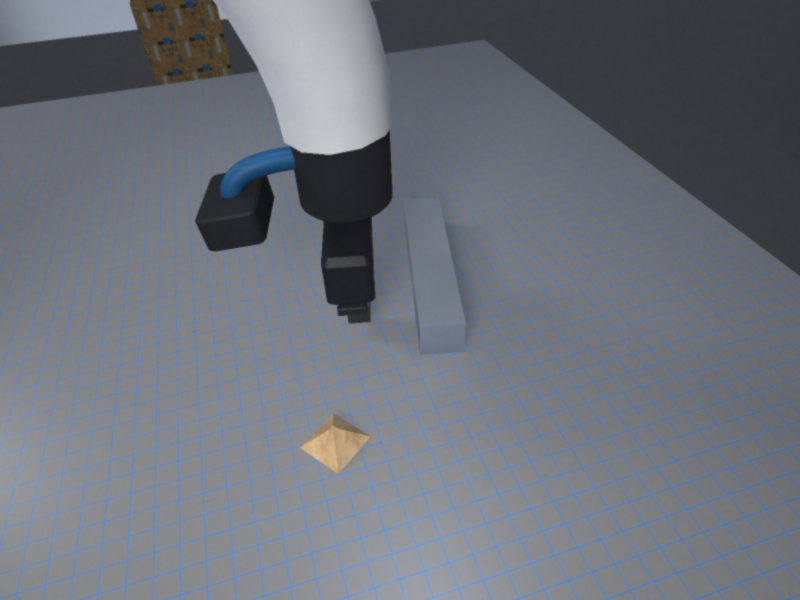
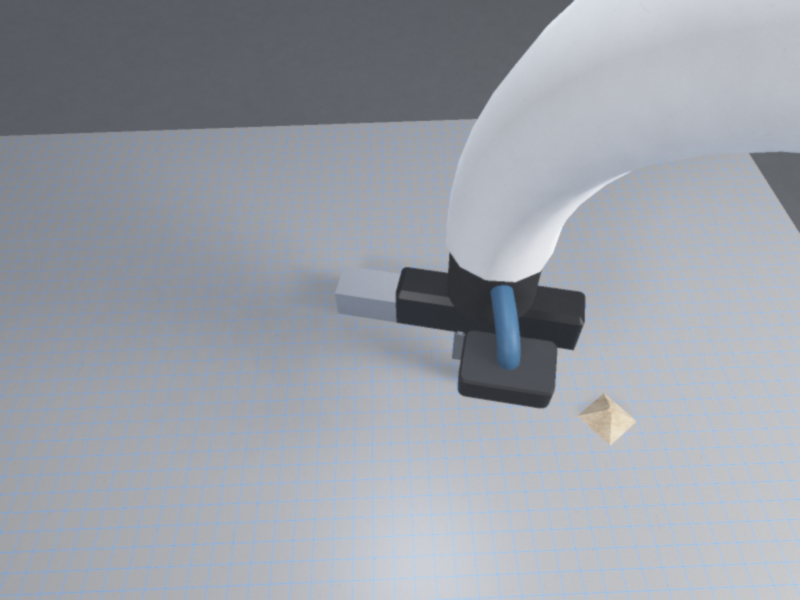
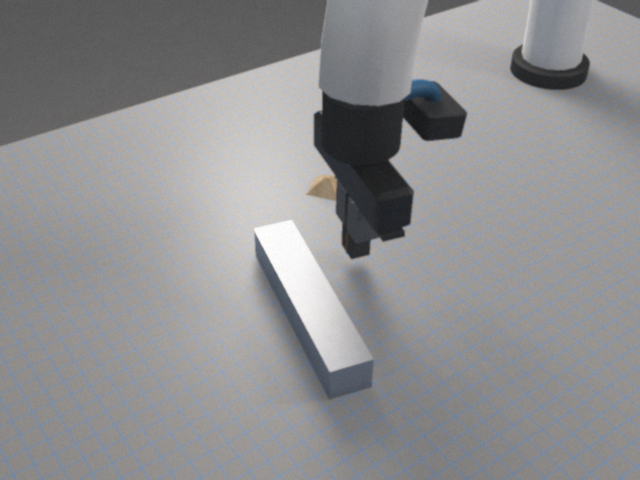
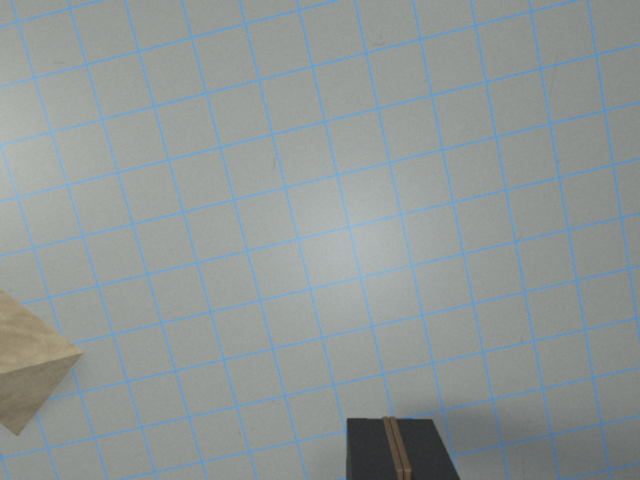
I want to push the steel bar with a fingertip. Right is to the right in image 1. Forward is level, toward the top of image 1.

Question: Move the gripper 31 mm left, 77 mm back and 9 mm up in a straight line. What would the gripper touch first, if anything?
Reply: Nothing
